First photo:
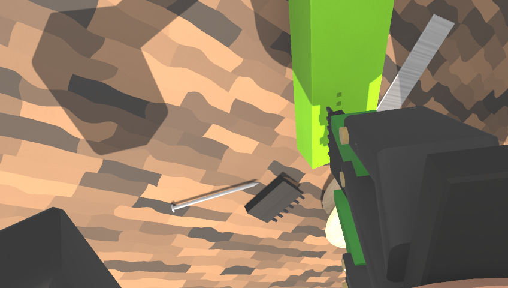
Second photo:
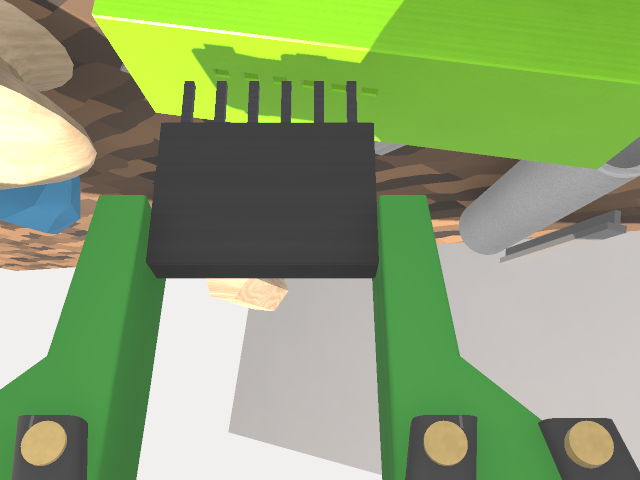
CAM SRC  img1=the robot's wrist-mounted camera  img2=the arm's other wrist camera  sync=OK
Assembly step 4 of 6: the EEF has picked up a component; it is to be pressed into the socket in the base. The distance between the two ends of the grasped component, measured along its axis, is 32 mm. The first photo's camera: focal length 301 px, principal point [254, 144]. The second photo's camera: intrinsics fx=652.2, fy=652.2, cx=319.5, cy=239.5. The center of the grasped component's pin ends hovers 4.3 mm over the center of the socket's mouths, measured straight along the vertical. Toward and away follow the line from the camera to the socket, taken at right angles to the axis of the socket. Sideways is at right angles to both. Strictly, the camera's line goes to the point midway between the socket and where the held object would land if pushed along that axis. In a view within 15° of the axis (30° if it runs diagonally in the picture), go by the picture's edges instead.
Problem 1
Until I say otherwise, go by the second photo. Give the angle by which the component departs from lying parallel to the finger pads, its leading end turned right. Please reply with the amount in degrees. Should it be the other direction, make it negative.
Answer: 0
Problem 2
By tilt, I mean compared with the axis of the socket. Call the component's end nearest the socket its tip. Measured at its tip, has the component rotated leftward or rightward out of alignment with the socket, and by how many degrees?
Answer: Leftward, 6°
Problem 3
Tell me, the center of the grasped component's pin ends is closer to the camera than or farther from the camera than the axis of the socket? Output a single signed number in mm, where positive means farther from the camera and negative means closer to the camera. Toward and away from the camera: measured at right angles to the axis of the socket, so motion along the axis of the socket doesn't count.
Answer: -7
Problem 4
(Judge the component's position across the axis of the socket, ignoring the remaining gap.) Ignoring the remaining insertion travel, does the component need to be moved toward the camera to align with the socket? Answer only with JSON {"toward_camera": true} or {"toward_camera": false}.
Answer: {"toward_camera": false}
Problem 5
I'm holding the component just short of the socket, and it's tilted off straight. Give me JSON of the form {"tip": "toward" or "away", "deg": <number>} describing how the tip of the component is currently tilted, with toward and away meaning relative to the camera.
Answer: {"tip": "away", "deg": 12}
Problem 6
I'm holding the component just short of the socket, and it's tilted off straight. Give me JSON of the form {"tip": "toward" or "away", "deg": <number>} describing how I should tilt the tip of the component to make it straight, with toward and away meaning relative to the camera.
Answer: {"tip": "toward", "deg": 12}
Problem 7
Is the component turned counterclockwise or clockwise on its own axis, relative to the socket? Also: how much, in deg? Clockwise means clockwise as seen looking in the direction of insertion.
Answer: 0 degrees
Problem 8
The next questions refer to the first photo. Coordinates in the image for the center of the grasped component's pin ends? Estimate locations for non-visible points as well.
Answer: [328, 131]
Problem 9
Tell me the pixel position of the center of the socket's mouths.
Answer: [338, 117]
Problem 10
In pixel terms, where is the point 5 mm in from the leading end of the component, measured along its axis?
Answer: [332, 136]
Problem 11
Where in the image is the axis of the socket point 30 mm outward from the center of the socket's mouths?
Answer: [377, 155]
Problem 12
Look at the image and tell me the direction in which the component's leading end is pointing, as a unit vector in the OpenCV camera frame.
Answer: [-0.14, -0.53, 0.83]
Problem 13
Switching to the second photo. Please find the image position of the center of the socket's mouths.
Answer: [294, 82]
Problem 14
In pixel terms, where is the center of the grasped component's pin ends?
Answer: [270, 83]
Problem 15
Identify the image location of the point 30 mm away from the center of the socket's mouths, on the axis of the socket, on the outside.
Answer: [267, 253]
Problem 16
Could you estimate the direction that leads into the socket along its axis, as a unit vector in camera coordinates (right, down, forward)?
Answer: [0.14, -0.97, 0.20]
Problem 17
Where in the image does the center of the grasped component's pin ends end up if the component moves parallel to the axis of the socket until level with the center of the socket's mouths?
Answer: [274, 58]
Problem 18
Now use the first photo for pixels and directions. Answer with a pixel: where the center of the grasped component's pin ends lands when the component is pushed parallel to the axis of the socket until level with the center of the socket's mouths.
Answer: [324, 126]
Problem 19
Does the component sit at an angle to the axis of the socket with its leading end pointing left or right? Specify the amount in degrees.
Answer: 5 degrees right
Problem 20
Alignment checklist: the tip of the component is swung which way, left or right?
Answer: right
